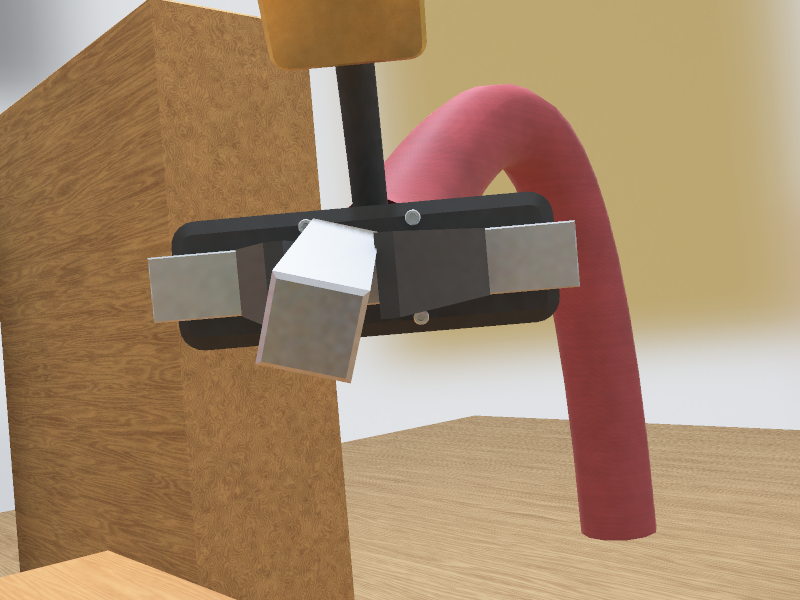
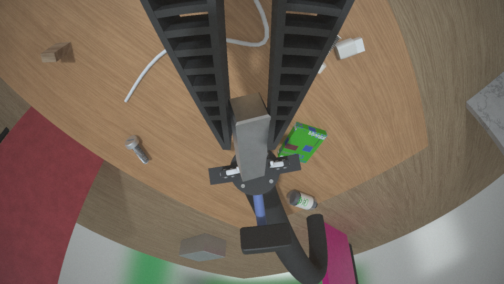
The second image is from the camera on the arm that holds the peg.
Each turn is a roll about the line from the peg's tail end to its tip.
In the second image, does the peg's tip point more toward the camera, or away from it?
Away
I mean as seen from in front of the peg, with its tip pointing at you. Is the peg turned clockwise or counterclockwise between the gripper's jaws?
Clockwise
